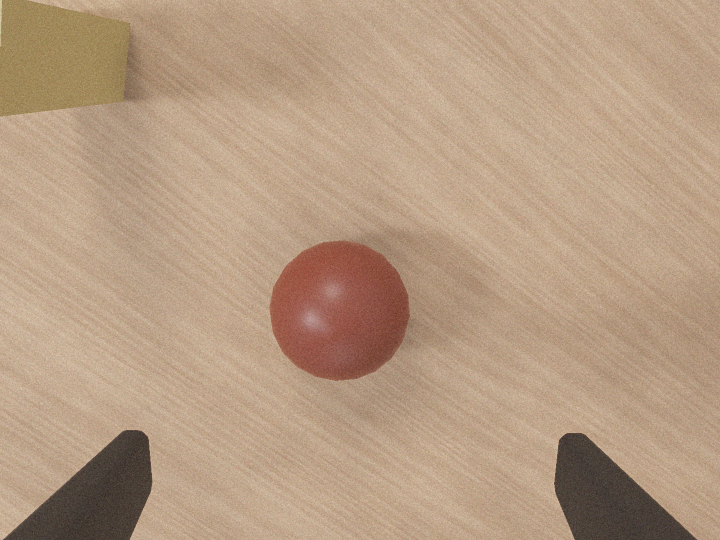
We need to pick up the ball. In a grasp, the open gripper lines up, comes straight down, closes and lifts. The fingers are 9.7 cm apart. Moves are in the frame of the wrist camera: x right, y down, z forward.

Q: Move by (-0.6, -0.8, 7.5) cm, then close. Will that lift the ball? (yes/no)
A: no

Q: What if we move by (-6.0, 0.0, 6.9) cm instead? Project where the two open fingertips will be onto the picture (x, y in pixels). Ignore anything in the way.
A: (39, 402) and (322, 404)

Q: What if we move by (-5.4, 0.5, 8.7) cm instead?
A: (78, 405) and (341, 407)
